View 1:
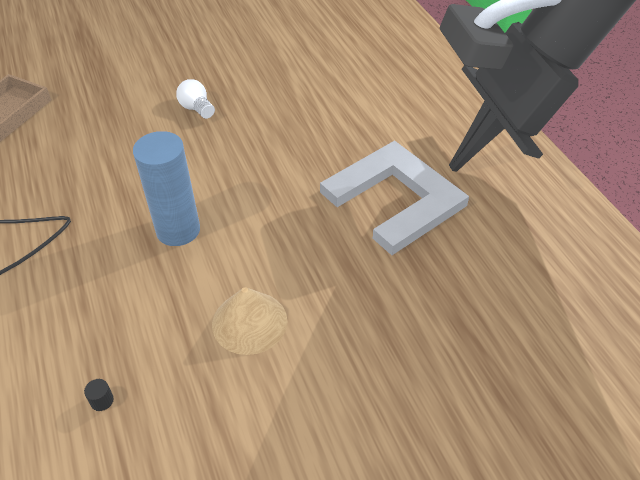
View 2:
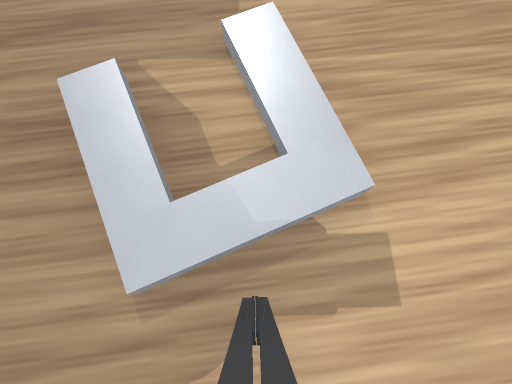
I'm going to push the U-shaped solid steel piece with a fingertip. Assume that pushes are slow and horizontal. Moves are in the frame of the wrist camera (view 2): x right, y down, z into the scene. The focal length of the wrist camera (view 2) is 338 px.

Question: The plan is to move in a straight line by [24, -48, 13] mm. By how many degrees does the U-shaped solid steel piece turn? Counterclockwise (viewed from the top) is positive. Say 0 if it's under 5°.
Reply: 15

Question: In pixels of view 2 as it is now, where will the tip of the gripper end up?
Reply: [312, 176]

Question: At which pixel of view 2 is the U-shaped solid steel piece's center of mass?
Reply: [217, 150]

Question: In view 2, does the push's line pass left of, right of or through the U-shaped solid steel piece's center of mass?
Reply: Right of it
